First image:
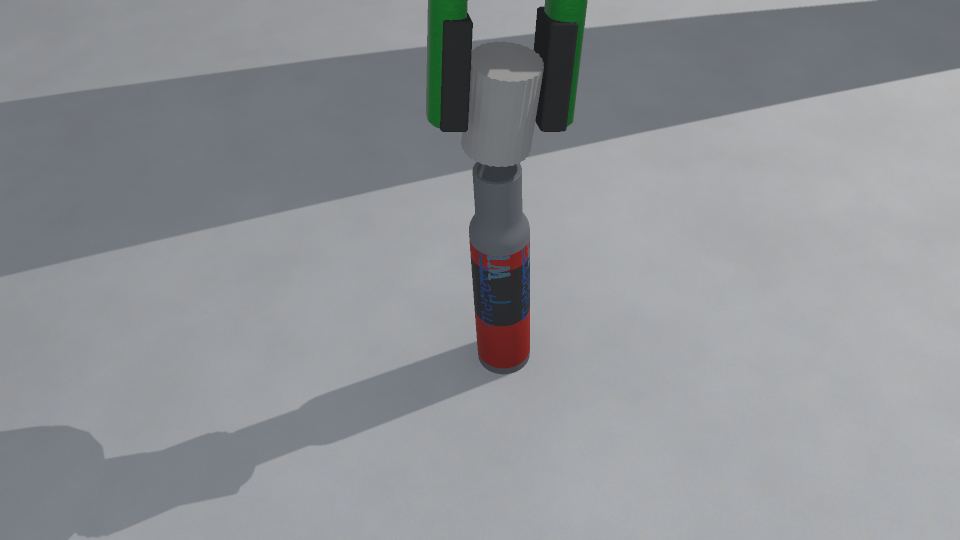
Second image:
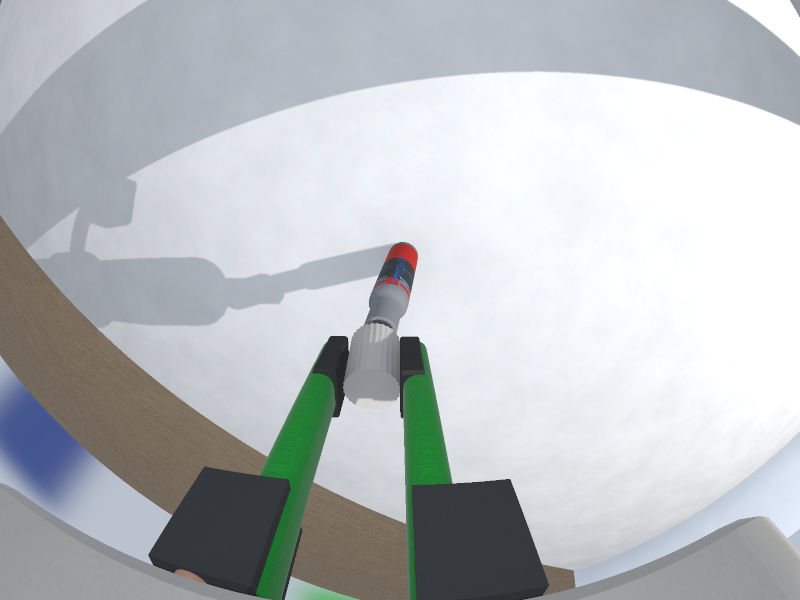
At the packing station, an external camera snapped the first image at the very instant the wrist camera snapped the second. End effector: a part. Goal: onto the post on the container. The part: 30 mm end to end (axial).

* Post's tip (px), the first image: [497, 169]
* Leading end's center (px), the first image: [496, 145]
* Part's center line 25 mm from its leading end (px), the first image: [504, 75]
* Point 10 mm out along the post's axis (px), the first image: [496, 144]
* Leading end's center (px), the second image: [375, 343]
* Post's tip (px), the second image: [379, 331]
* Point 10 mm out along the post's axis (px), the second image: [375, 343]
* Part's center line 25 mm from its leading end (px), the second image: [372, 381]
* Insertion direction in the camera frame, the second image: [0.13, -0.48, 0.87]
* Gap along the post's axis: 9.5 mm
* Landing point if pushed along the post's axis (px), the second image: [379, 331]
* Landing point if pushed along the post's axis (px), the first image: [496, 169]
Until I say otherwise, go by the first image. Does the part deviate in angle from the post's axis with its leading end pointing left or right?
Left
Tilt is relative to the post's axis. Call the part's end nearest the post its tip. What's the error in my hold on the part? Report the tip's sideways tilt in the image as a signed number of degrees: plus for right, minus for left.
-7°
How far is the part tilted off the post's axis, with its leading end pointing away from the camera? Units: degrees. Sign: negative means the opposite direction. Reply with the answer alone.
-1
